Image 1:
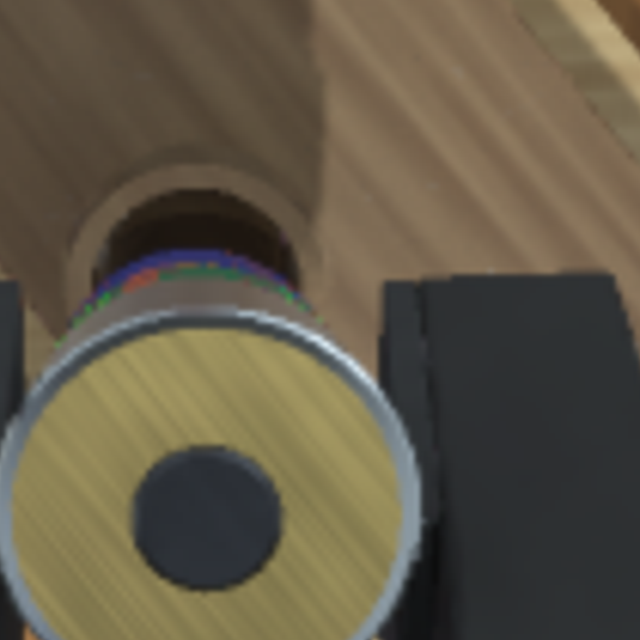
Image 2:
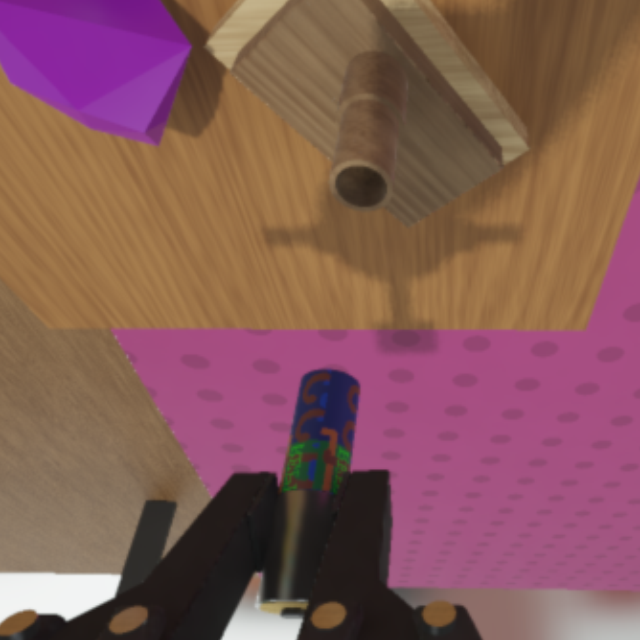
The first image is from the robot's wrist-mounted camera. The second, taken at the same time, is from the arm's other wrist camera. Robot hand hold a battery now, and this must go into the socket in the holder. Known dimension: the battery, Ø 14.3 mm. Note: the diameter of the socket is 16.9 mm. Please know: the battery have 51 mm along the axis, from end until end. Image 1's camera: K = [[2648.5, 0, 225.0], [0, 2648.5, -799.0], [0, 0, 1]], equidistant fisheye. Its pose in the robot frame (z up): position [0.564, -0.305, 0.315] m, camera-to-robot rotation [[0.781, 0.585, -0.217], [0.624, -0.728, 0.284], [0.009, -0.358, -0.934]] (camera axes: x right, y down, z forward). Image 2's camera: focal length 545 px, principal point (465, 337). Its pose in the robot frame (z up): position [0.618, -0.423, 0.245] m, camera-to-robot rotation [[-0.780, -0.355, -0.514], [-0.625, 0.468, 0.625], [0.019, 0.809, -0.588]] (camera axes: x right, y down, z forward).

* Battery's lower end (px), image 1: (195, 383)
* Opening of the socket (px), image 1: (196, 291)
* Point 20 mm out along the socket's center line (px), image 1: (196, 303)
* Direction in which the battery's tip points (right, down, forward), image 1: [-0.02, 0.35, 0.94]
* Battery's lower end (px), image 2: (331, 383)
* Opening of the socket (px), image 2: (361, 187)
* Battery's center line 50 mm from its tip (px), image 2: (294, 609)
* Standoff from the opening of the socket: 0.076 m
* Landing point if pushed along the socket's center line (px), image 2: (360, 183)
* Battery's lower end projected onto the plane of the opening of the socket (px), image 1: (197, 308)
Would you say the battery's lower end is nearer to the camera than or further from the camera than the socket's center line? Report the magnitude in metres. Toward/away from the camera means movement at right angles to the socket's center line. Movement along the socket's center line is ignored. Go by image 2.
Nearer, 0.001 m
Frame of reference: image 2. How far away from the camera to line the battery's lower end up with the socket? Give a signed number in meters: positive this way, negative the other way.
+0.001
